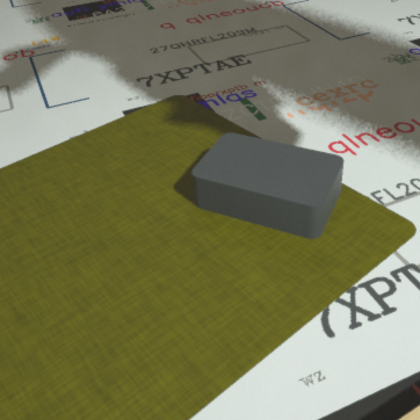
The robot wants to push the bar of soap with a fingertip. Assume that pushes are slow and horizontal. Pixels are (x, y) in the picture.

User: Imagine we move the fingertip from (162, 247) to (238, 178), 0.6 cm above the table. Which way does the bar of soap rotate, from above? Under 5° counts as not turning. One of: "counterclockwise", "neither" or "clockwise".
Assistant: clockwise
